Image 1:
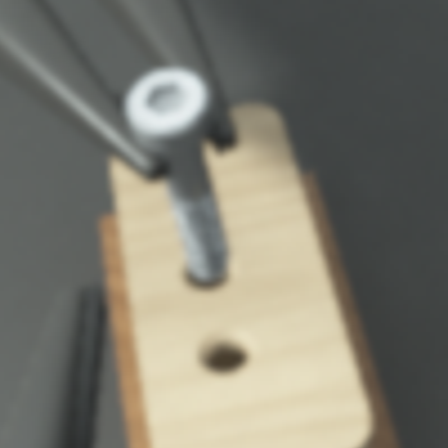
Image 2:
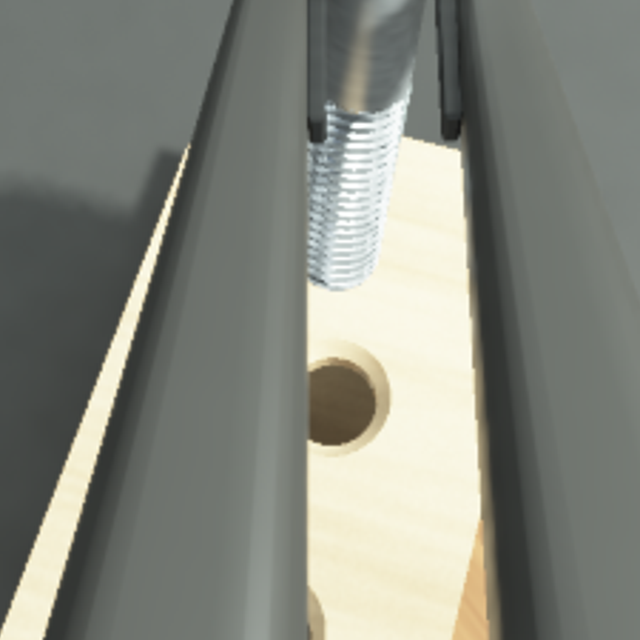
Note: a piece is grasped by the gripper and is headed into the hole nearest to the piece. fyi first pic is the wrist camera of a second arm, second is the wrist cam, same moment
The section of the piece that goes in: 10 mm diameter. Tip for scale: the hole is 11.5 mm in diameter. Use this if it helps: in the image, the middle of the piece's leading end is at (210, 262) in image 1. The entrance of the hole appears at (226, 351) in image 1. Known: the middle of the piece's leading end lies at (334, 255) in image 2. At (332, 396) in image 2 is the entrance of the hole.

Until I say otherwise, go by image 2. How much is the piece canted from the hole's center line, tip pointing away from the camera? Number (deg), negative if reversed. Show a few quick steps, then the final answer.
If it were straight, the piece would be seen about 22° from end-on
It's seen about 34° from end-on
Its top leans 34 - 22 = 12° away from the camera, so its tip points toward the camera
Answer: -12
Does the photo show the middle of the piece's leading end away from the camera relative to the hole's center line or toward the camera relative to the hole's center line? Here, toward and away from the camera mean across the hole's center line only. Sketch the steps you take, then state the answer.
Image 2: tip at (334, 255), hole at (332, 396)
Image 1: tip at (210, 262), hole at (226, 351)
Let g be the gap along the axis, d the offset away from image 2's camera, and s the offset to the right in image 2
s ≈ 0.6 mm
In image 2 it looks 15.0 mm out along the axis: 0.3 g + 0.95 d = 15.0
In image 1 it looks 20.4 mm out along the axis: 0.66 g - 0.72 d - 0.23 s = 20.4
Solving: g = 36.0 mm, d = 4.4 mm
Answer: Away
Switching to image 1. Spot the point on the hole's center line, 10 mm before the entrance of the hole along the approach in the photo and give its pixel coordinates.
(220, 325)
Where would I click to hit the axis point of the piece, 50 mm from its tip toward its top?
(174, 125)
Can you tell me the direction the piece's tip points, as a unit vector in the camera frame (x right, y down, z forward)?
[0.04, 0.46, 0.89]
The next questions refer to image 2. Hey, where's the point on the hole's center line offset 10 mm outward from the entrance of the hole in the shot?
(331, 371)
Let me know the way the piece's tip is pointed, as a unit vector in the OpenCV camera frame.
[-0.11, 0.70, 0.70]
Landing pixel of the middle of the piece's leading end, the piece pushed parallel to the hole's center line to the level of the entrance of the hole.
(336, 362)
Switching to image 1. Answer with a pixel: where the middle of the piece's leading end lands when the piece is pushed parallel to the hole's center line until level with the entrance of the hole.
(232, 364)
